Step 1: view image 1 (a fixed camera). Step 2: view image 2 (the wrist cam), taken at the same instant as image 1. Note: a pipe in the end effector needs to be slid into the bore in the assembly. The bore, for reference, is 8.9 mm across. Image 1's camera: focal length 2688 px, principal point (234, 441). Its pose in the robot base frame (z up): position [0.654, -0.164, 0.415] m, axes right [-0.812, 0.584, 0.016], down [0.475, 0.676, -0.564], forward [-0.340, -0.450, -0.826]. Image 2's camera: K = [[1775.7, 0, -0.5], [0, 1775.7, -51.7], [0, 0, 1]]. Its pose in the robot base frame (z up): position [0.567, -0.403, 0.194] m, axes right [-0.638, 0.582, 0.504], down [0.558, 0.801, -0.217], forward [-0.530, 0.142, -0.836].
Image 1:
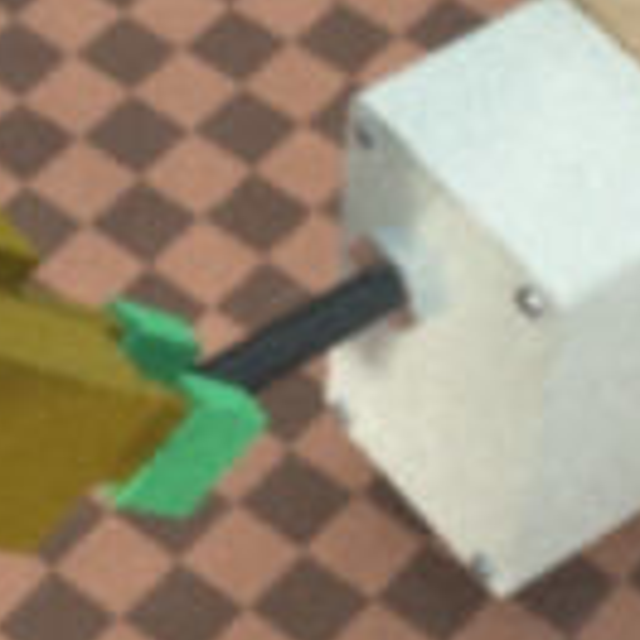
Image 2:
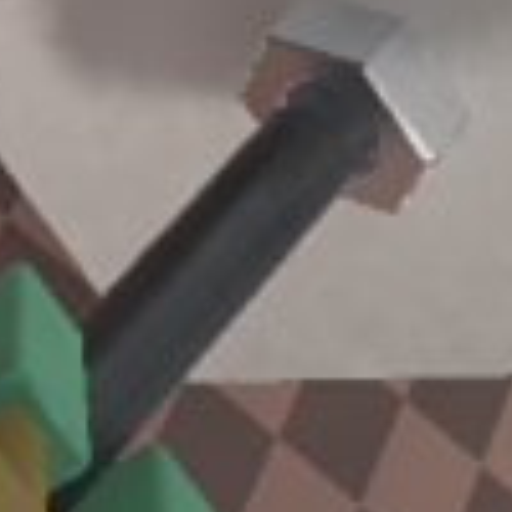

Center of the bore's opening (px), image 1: (382, 286)
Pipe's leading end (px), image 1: (371, 296)
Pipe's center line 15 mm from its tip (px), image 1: (293, 340)
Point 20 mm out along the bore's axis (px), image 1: (278, 345)
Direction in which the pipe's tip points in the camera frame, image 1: [0.81, -0.47, 0.34]
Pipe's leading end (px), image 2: (309, 148)
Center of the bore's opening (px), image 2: (328, 128)
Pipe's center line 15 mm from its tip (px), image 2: (202, 269)
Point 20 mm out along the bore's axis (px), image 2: (185, 291)
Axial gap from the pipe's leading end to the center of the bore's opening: 2.2 mm
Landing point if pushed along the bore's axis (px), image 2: (324, 131)
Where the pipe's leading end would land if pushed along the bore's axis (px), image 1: (382, 290)

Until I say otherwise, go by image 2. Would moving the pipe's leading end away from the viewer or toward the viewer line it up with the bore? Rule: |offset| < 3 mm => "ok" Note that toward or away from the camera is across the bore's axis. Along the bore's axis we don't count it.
ok

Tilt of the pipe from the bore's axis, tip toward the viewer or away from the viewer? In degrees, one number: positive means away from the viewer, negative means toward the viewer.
0
